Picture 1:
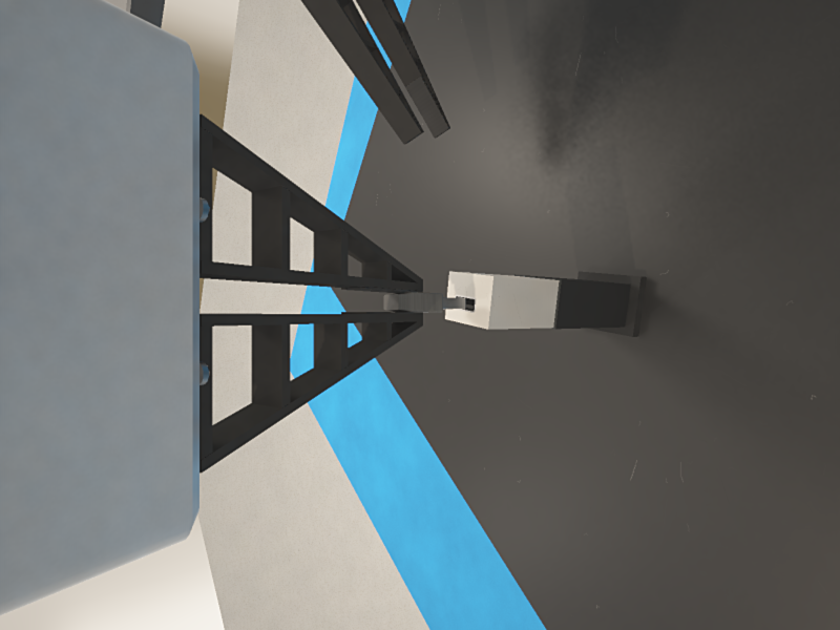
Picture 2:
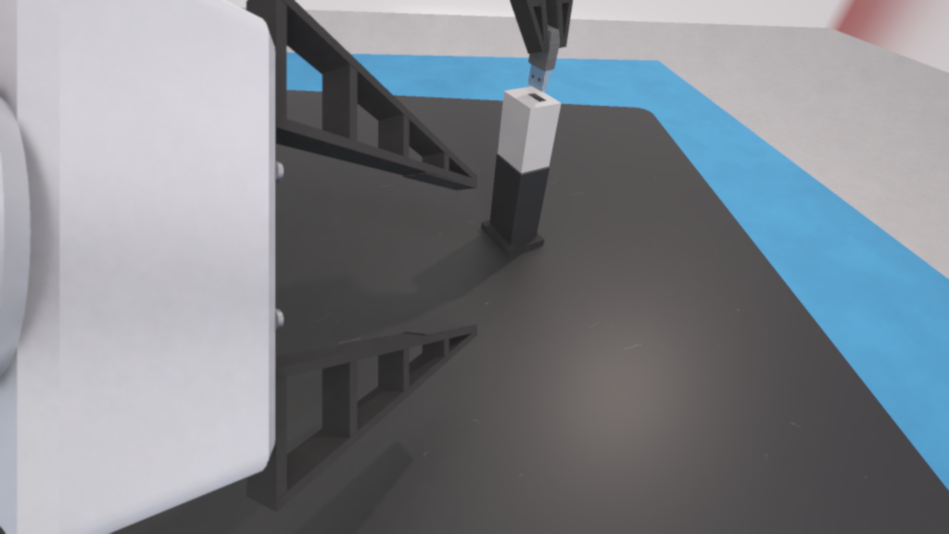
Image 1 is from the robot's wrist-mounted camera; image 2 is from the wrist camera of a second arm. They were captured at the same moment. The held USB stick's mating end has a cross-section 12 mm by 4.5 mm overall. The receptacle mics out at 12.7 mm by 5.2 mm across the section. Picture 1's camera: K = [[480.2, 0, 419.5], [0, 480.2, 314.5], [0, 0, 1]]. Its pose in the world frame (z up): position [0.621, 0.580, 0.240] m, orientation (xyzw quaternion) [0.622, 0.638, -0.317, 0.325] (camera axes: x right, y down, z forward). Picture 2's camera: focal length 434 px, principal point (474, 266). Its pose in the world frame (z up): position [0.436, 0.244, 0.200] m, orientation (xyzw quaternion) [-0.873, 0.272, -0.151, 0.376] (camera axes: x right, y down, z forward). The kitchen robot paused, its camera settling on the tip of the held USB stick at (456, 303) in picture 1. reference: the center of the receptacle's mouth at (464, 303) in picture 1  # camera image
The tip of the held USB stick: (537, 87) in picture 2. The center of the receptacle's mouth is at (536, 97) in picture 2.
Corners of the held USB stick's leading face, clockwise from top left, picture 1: (448, 298), (465, 298), (465, 309), (448, 309)
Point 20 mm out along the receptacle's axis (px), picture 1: (427, 303)
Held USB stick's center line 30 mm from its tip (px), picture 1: (394, 302)
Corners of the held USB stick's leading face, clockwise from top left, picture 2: (527, 84), (532, 82), (547, 90), (541, 92)
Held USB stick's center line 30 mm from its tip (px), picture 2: (547, 31)
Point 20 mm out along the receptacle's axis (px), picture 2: (542, 61)
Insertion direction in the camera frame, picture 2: [-0.06, 0.74, 0.67]
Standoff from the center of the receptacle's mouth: 5.4 mm
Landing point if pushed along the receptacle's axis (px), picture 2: (535, 96)
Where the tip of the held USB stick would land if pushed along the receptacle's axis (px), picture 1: (466, 303)

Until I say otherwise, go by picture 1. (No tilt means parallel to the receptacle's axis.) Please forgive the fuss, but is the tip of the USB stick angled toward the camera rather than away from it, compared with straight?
Yes

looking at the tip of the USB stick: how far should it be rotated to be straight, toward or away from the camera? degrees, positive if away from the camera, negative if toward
+3°

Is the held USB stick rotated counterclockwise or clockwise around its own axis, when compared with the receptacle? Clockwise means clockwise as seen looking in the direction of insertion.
Counterclockwise

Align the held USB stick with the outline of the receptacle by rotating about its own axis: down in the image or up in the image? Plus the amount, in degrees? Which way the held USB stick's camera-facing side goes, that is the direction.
Down, 8°

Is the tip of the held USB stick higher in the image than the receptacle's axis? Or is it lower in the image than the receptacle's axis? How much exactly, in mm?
Lower, 0.1 mm

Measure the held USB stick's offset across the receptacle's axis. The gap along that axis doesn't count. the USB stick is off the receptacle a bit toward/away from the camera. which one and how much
toward, 1.2 mm

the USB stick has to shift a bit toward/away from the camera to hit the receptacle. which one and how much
away, 1.2 mm
